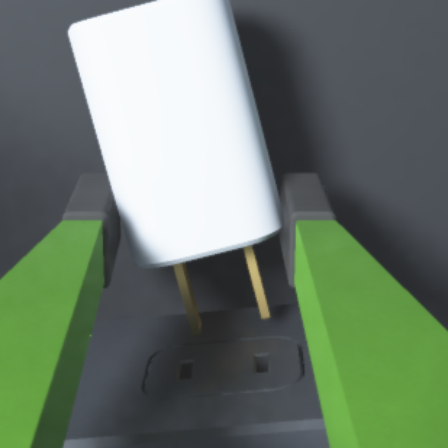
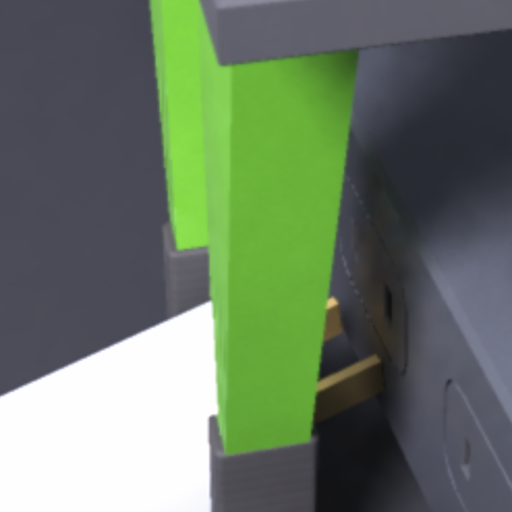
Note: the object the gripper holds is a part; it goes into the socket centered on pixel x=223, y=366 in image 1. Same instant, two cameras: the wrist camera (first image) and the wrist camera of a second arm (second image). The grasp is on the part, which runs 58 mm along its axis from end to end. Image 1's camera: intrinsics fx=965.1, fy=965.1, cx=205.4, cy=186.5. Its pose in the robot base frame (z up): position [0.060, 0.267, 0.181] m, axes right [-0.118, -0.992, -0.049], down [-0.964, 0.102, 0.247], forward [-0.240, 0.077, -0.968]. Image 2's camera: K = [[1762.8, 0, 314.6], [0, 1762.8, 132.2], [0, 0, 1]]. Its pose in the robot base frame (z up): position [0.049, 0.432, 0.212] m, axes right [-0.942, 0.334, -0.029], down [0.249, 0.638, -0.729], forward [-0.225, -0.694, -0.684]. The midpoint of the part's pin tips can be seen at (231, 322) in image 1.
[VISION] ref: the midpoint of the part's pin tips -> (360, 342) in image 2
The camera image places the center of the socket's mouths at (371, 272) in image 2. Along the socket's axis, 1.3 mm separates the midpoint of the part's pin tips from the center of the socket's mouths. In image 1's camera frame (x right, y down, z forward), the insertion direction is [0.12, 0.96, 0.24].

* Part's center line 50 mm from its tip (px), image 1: (159, 52)
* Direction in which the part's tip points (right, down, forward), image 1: [0.25, 0.95, 0.16]
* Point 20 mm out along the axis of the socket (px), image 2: (231, 312)
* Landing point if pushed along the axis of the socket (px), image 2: (369, 339)
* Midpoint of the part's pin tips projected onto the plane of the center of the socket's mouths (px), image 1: (232, 329)
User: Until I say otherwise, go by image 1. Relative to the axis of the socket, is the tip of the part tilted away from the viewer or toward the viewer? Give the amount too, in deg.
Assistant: Toward, 4°
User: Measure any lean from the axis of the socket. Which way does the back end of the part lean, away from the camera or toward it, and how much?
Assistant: Away from the camera, 4 degrees.
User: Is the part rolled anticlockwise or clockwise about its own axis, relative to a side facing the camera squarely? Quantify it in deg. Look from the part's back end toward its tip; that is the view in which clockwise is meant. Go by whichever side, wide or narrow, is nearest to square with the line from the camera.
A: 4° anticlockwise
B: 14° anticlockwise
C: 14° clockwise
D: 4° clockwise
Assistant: D
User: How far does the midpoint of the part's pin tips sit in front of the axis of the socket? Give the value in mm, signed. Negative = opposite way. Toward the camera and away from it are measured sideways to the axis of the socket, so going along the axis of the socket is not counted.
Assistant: -15.2
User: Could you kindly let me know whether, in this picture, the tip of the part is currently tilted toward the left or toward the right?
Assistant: The tip is tilted toward the right.
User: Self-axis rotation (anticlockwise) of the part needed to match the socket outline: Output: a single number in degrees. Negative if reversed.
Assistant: -3
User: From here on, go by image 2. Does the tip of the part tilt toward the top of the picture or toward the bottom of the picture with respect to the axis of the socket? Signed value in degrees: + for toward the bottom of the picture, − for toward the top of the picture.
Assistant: -9
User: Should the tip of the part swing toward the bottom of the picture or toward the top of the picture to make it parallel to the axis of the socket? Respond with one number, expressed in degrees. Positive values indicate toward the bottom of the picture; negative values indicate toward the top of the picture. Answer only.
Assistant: 9
